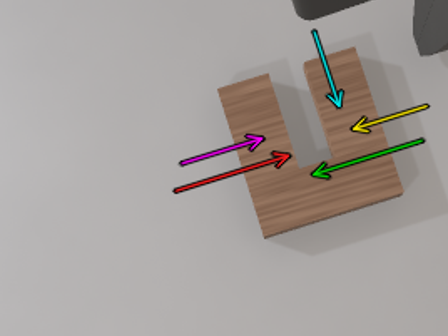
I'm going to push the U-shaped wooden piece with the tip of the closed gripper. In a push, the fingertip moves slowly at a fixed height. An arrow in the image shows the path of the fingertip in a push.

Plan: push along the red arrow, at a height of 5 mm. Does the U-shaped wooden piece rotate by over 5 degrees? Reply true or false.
false

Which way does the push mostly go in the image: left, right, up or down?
right

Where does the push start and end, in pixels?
From (175, 191) to (288, 156)
